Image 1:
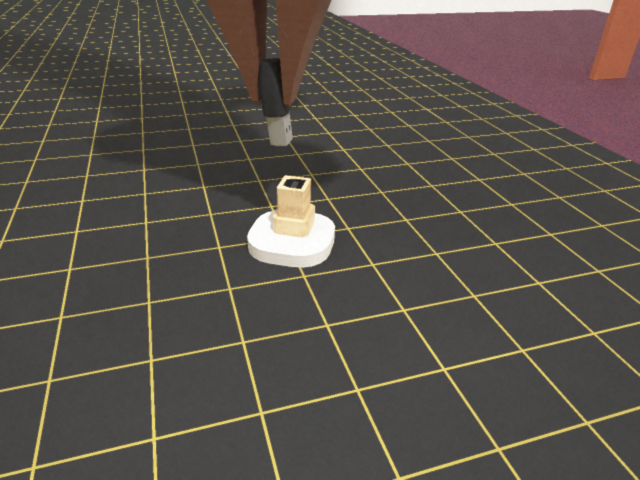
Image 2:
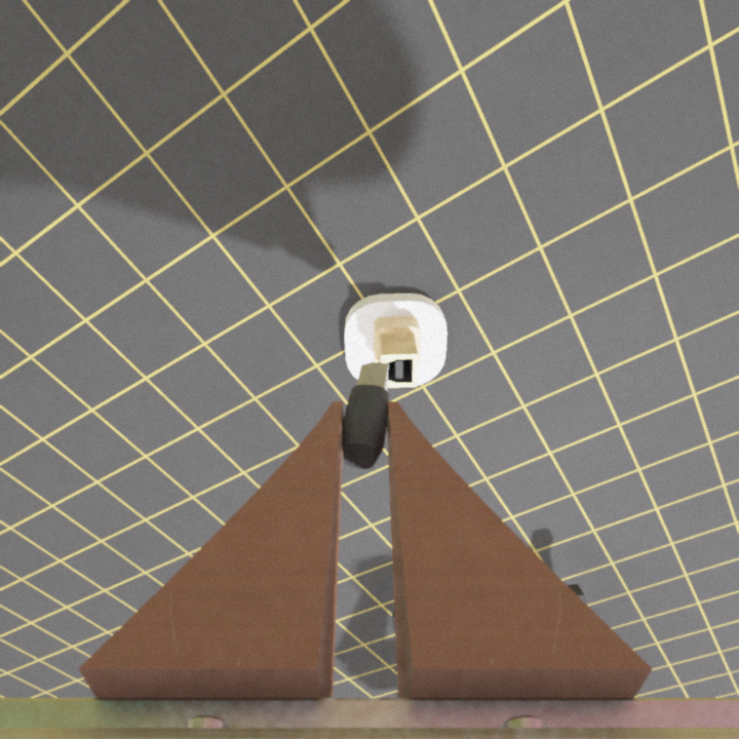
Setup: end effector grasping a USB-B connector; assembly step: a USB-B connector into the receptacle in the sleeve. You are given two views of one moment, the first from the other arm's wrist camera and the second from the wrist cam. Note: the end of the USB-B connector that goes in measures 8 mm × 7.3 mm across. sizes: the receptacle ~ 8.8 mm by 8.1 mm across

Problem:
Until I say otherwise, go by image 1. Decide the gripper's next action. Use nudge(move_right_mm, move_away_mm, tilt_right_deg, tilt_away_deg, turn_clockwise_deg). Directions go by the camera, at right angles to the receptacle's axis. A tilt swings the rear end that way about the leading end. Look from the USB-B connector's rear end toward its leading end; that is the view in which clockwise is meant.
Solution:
nudge(5.0, -10.1, 7, -2, -2)
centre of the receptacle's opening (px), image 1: (294, 183)
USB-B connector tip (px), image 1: (281, 142)
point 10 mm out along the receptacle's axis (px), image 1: (294, 160)
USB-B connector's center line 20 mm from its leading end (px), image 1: (274, 92)
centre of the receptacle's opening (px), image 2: (399, 371)
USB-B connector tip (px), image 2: (374, 373)
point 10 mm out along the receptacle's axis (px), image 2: (401, 390)
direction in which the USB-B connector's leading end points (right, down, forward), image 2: [0.12, -0.52, 0.84]
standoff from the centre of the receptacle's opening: 13.3 mm
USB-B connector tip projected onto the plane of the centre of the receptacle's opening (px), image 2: (374, 348)
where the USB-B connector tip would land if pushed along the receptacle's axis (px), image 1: (281, 172)
